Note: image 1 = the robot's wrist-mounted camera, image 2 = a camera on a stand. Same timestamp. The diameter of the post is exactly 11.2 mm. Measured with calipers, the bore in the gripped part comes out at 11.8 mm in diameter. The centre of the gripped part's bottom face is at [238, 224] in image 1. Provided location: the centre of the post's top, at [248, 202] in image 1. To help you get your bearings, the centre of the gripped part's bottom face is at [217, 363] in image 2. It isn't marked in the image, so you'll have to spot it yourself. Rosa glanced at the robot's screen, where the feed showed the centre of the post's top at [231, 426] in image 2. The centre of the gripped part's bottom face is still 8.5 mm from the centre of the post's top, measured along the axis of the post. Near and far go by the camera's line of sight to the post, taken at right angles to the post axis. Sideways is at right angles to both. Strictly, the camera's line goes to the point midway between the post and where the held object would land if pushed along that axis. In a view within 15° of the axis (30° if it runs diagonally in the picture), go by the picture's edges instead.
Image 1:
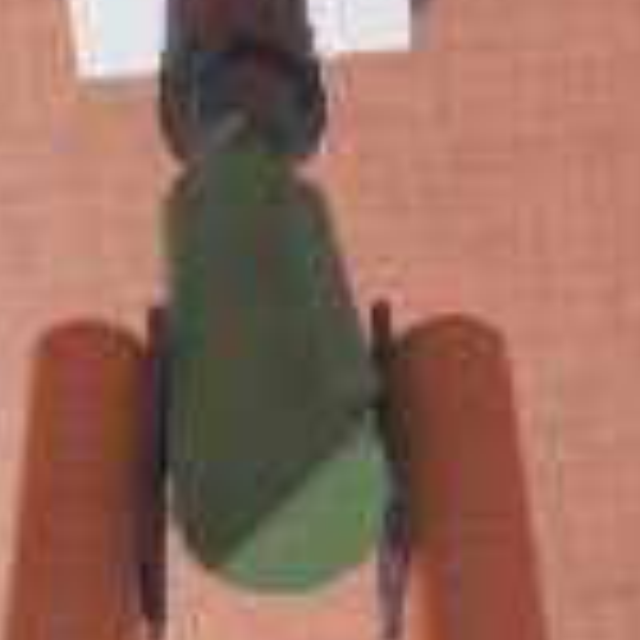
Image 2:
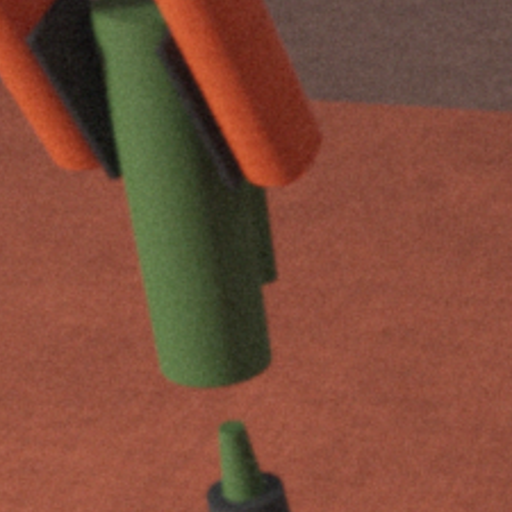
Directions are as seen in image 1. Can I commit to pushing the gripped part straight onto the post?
Not yet. Swing the gripped part's rear end 2 degrees to the left, pivoting on its leading end. Move the gripped part 1 mm to the right and 1 mm further from the camera. Then guide it straight on.
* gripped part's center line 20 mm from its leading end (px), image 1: [254, 323]
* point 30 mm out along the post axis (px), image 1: [257, 348]
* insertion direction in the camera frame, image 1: [-0.03, -0.39, 0.92]
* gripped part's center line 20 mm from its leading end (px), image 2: [192, 220]
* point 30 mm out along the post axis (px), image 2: [185, 213]
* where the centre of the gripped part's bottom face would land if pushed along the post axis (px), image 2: [229, 420]
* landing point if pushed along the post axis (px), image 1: [236, 188]
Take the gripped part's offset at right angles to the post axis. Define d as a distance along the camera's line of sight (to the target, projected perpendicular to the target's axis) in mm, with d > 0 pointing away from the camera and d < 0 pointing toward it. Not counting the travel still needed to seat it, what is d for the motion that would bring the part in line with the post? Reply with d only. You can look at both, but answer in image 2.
-2
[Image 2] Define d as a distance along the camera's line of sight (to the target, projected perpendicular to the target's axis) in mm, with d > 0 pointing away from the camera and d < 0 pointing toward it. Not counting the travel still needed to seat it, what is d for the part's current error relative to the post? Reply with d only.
2
